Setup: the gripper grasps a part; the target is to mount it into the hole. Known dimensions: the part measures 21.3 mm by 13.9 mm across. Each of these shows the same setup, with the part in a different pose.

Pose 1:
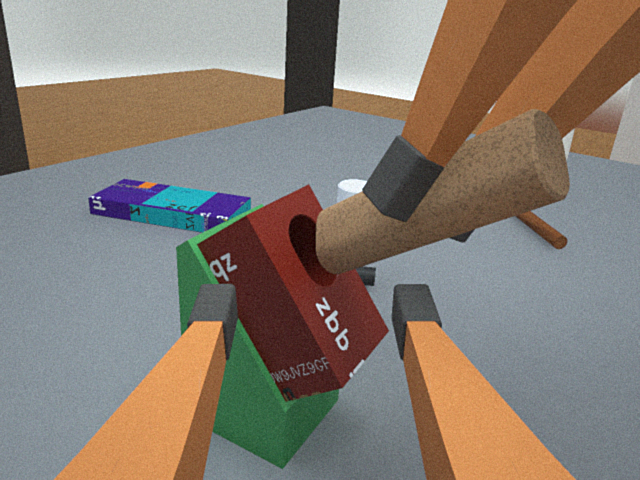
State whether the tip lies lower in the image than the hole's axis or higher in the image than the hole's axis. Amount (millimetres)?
0.1 mm higher

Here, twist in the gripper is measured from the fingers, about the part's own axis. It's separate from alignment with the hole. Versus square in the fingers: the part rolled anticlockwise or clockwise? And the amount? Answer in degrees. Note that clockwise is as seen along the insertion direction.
2 deg clockwise

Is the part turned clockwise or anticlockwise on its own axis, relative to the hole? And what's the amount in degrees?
39 deg clockwise

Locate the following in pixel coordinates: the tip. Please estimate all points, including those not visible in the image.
(331, 241)

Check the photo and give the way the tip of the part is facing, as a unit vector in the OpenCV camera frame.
[-0.63, 0.27, 0.73]

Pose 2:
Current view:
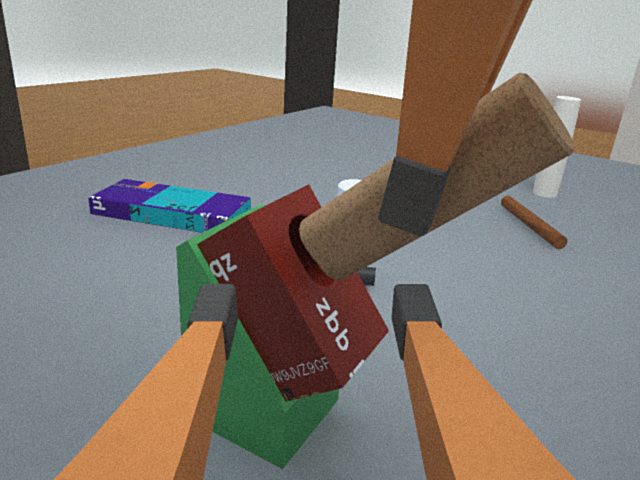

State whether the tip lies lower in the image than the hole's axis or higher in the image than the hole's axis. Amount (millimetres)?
1.0 mm lower

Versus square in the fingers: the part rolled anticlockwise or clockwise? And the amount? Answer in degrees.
0 deg

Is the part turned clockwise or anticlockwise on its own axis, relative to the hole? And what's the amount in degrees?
7 deg anticlockwise

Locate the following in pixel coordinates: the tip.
(322, 250)

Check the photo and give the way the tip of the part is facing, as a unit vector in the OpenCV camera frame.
[-0.68, 0.44, 0.58]
